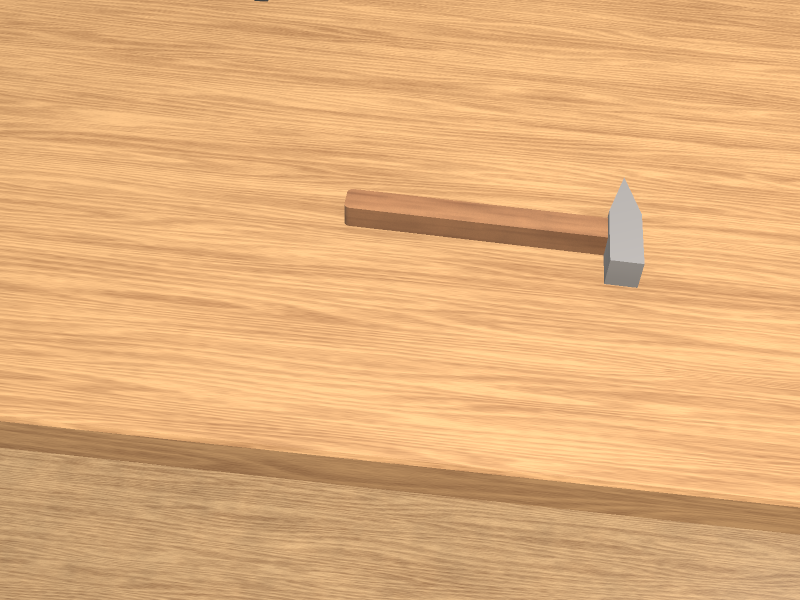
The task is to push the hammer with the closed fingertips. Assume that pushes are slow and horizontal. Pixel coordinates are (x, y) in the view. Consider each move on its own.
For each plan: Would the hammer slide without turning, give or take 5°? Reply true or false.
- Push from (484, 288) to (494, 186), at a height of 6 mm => false
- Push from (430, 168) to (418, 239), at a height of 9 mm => false
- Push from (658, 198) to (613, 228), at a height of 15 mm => true
